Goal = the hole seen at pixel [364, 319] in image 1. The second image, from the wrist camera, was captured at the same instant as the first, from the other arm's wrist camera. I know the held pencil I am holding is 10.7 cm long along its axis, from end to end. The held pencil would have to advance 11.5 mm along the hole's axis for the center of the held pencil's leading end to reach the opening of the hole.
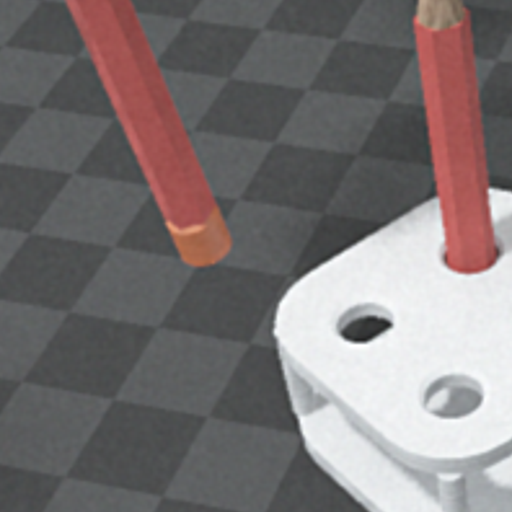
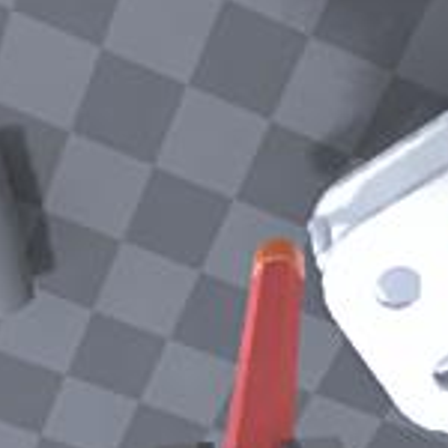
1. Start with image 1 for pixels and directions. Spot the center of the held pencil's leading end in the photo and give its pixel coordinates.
(207,251)
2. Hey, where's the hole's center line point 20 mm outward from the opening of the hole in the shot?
(350,244)
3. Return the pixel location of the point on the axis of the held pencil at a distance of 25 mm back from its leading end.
(166,156)
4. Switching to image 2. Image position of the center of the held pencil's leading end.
(279,258)
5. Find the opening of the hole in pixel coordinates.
(400,289)
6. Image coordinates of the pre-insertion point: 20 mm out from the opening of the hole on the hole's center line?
(417,331)
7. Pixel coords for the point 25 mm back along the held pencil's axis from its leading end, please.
(273,312)
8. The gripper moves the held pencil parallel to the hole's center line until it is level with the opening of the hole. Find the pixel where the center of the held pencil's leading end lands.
(276,237)
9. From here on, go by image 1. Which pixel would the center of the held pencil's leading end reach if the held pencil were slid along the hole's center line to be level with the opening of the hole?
(219,293)
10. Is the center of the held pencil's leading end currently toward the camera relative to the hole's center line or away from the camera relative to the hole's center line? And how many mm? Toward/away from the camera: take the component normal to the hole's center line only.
17 mm away
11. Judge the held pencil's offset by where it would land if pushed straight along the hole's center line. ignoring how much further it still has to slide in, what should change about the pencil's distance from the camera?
make it closer
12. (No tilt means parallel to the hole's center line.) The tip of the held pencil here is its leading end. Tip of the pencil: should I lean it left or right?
Left.
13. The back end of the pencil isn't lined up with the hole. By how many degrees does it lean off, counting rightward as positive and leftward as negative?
-6°
